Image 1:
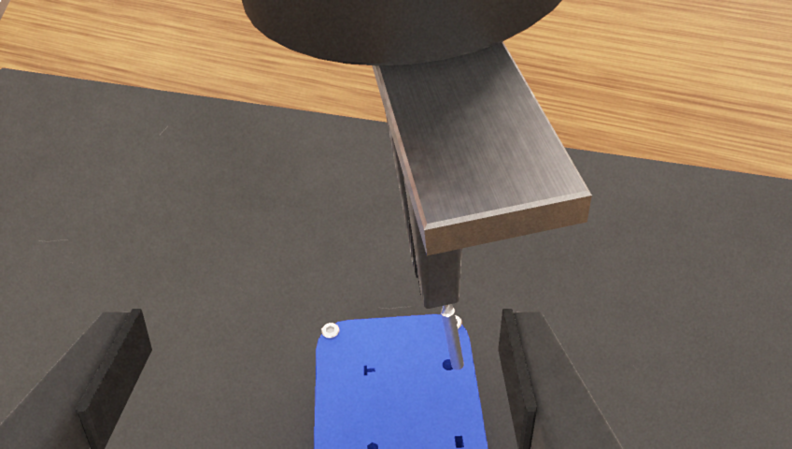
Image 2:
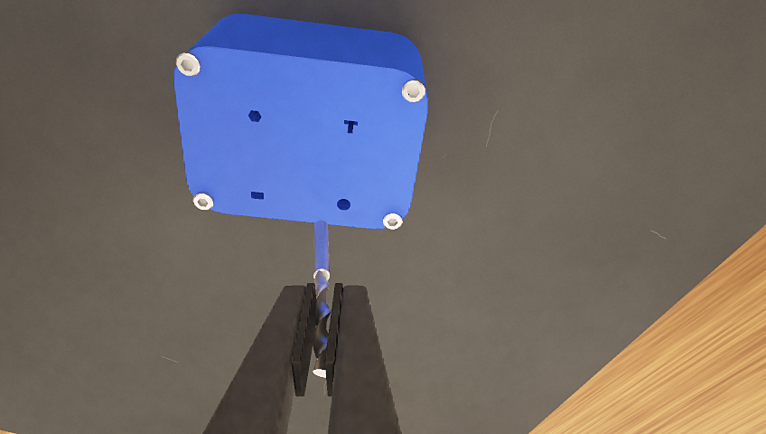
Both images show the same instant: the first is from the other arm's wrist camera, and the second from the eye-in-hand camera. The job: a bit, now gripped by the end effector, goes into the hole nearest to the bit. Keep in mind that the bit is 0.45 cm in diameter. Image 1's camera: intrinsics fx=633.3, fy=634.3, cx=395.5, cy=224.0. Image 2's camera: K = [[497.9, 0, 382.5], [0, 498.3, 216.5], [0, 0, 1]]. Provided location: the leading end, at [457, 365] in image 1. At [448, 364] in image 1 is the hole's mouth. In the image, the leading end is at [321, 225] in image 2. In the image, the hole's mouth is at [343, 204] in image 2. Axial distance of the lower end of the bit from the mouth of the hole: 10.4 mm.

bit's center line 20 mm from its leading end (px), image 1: [451, 329]
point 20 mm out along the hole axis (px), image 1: [450, 335]
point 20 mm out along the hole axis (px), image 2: [338, 240]
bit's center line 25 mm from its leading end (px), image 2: [321, 267]
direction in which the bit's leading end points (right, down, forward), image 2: [-0.12, -0.46, 0.88]
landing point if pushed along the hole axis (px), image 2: [324, 207]
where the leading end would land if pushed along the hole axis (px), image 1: [456, 380]
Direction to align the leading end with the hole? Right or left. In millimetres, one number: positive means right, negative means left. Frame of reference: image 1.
-3.4
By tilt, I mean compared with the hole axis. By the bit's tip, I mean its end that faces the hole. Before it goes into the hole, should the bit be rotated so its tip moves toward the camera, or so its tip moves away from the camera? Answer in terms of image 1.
It should be rotated so its tip moves away from the camera.
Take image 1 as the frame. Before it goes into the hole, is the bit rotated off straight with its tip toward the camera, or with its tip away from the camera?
It's rotated with its tip toward the camera.
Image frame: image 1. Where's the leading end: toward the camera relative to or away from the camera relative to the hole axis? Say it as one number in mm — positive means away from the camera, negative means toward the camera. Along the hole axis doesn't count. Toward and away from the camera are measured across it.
-6.0
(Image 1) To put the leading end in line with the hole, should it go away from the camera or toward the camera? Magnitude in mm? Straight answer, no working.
6.0 mm away
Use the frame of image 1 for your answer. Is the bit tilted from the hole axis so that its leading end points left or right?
right
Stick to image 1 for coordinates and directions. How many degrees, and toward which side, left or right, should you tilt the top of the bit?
10 degrees, right
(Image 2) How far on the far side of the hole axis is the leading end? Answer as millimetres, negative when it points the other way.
2.5
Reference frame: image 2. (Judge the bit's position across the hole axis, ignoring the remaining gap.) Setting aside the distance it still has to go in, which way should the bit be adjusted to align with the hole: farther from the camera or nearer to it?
Nearer
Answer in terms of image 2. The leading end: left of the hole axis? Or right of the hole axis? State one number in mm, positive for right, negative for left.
-6.4
